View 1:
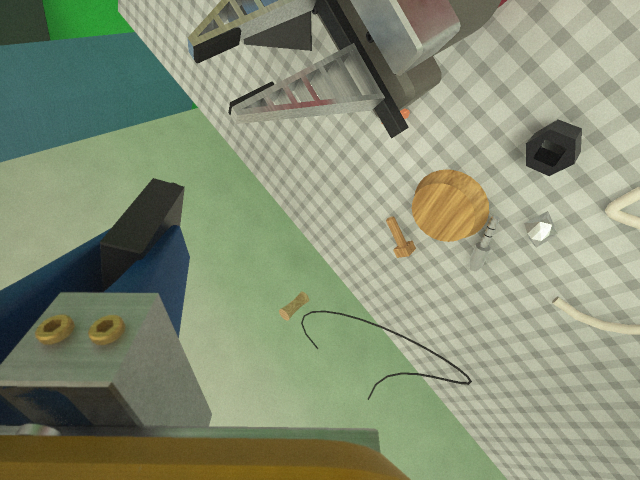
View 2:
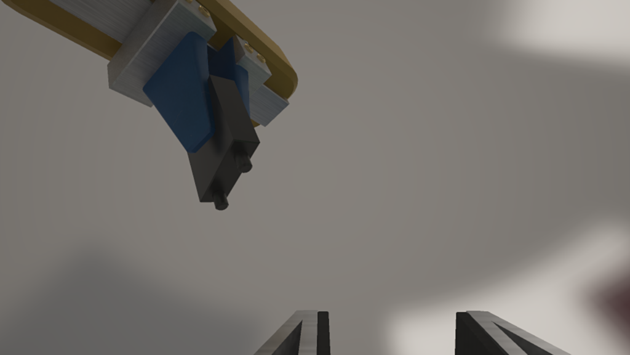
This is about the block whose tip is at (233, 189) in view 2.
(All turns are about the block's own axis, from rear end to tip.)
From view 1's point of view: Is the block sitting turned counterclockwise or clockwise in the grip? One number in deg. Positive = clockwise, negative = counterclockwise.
19

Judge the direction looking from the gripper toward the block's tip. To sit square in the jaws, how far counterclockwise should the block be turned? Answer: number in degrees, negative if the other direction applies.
19

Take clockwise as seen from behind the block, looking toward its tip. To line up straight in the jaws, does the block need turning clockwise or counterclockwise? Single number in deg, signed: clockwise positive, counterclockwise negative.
-19

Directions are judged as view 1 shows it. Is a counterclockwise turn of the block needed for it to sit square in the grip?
yes
